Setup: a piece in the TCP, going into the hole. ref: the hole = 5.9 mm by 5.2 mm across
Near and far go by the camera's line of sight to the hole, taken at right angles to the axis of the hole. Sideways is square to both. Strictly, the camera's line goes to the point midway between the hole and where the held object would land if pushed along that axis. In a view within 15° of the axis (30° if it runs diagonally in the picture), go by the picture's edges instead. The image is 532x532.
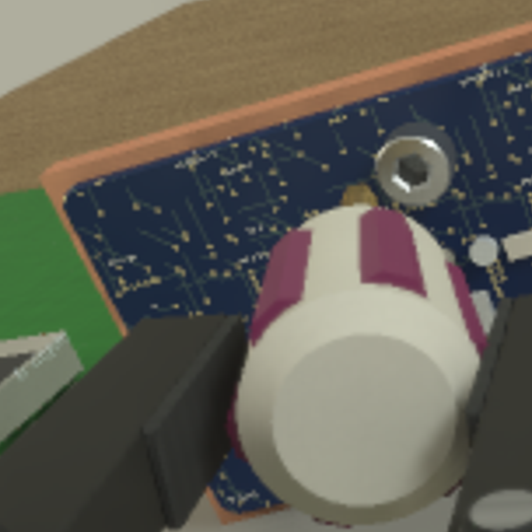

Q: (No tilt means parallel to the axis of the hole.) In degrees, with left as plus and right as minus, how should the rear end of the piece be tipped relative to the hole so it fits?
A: +5°
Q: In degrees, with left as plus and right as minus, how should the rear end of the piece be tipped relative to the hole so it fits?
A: +5°
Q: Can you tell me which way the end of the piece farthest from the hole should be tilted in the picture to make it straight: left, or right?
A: Left
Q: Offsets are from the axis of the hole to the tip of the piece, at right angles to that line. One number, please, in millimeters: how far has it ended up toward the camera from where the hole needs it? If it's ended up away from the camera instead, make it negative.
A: -4.3 mm
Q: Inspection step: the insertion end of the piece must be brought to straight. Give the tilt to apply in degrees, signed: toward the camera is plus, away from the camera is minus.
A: 18°
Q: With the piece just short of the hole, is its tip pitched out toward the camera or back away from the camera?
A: Back away from the camera
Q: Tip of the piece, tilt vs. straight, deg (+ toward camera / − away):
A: -18°
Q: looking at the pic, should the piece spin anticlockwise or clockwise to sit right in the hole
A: anticlockwise
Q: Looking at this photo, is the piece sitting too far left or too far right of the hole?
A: It's sitting too far left.
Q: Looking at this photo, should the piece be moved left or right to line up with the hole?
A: It should be moved right.
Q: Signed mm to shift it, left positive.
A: -5.7 mm
